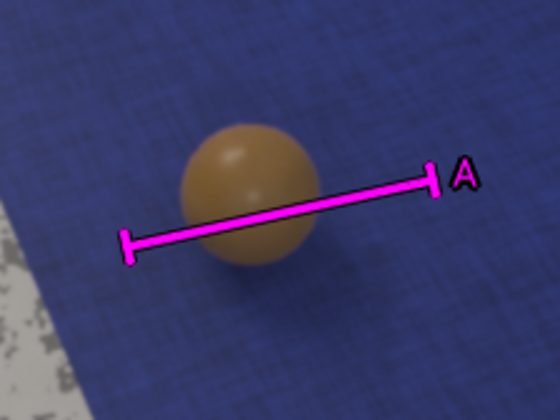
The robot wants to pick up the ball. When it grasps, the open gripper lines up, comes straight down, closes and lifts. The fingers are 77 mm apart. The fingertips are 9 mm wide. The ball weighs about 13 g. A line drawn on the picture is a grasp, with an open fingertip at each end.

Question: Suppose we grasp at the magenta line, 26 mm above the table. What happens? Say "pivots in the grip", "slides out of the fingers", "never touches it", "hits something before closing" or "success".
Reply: slides out of the fingers
